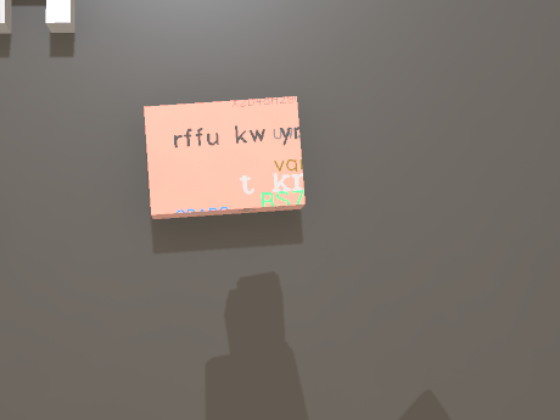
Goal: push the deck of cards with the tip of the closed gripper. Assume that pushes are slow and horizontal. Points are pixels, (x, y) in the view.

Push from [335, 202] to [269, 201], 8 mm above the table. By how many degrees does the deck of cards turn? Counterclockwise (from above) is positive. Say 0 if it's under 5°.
-12
